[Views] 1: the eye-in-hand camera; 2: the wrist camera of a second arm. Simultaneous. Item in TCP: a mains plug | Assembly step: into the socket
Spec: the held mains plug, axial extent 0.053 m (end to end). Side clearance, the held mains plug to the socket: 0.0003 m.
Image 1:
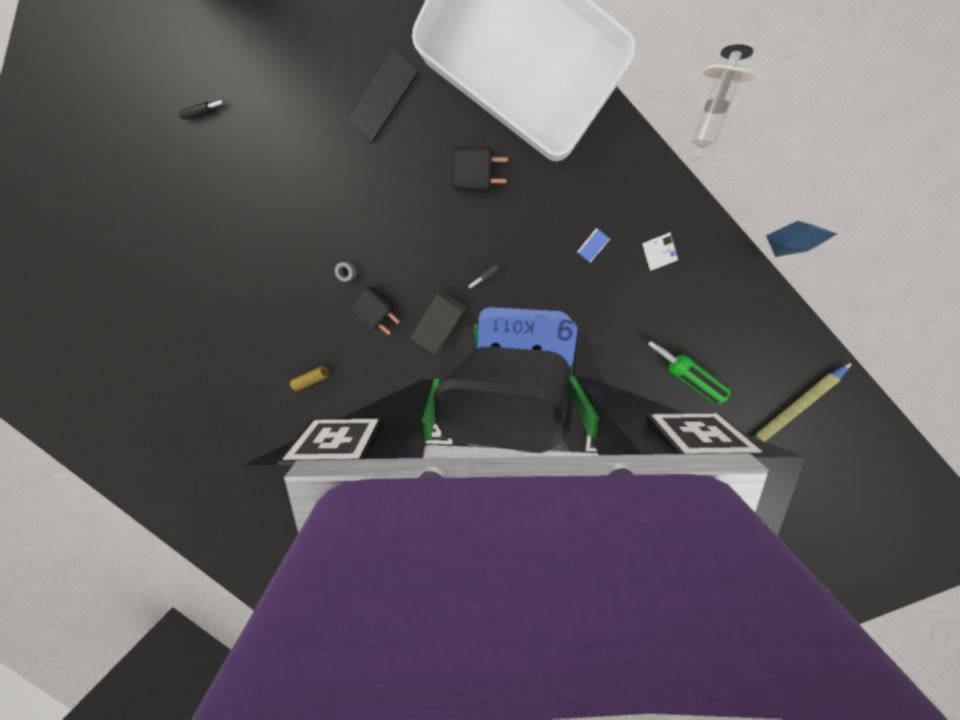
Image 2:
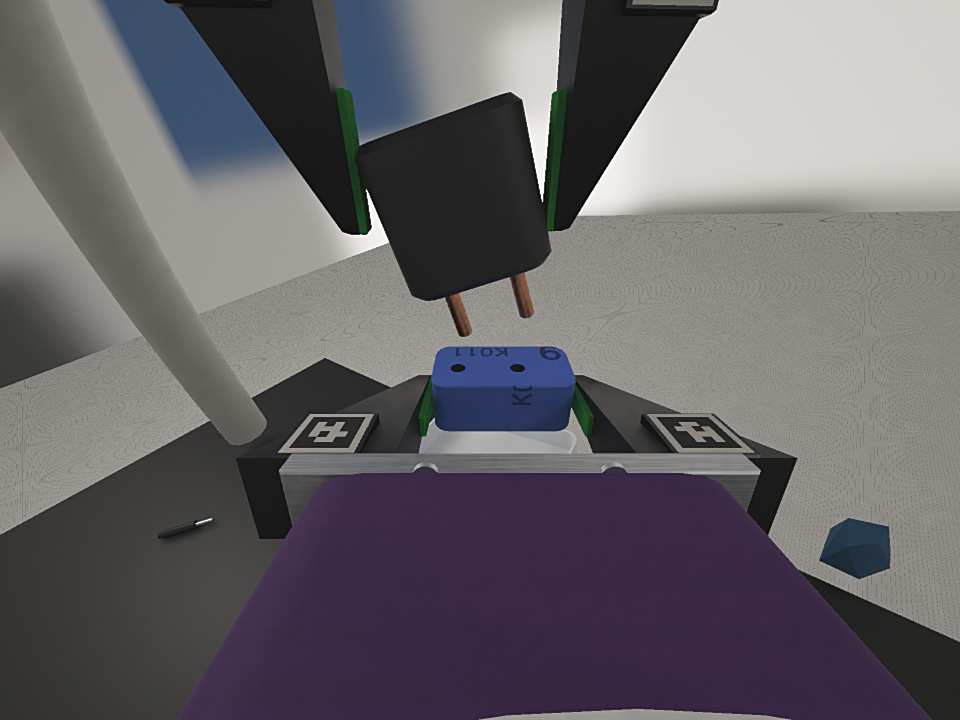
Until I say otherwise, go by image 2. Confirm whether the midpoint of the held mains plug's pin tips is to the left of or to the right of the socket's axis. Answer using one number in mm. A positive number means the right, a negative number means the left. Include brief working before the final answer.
Tip at [496, 324], socket at [487, 368]
Gap along the axis ≈ 15.2 mm
Pushed straight in, it lands at [495, 367]
Its miss has a component of 7.6 px to the right
Scale that way ≈ 3.14 px/mm
Offset = 7.6 / 3.14 = 2.4 mm
Answer: 2.4
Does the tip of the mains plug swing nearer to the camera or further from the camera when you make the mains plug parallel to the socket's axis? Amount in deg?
1 degree nearer
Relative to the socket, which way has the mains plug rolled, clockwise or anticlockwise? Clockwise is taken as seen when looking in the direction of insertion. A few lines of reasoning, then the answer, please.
Across its tip, its midline runs from [459, 336] to [534, 313]
Matched to the socket, that would run from [459, 334] to [534, 314]
So it's rolled about 4° anticlockwise
Answer: anticlockwise
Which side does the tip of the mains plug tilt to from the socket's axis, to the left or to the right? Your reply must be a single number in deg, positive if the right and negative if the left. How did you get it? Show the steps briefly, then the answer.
Tip at [496, 324]
50 mm back along its center line: [438, 136]
If it were straight, that would be at [501, 125]
The difference has a component of 62.6 px to the left
At about 4.39 px/mm, that's 62.6 / 4.39 = 14.3 mm
Its tail end leans asin(14.3 / 50) = 17° that way, so its tip points to the right
Answer: 17
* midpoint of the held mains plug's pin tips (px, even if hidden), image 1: [525, 360]
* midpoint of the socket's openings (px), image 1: [516, 348]
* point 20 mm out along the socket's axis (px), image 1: [520, 363]
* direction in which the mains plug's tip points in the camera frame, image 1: [0.29, -0.32, 0.90]
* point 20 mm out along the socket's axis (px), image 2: [488, 310]
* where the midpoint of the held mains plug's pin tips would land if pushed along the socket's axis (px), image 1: [521, 348]
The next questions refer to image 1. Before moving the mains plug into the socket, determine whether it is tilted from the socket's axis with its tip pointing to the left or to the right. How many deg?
16 degrees right
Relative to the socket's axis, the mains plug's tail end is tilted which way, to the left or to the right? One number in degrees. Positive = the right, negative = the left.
-16
